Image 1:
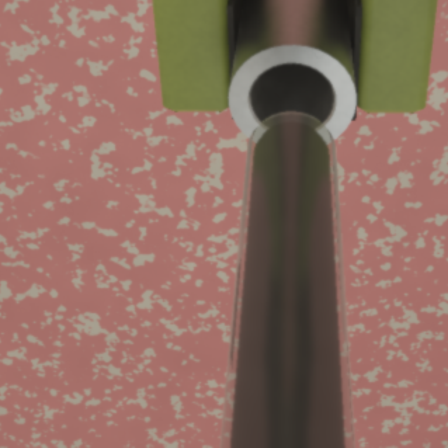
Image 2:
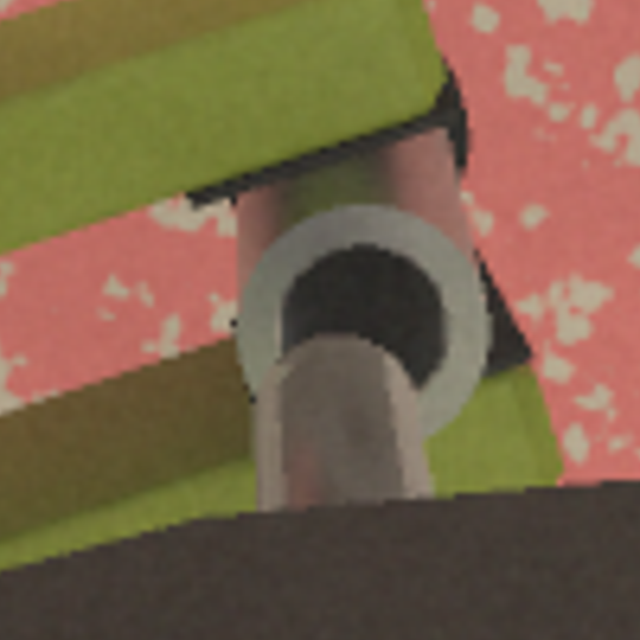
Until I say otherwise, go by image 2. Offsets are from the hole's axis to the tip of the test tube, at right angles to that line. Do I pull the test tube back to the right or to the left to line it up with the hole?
right
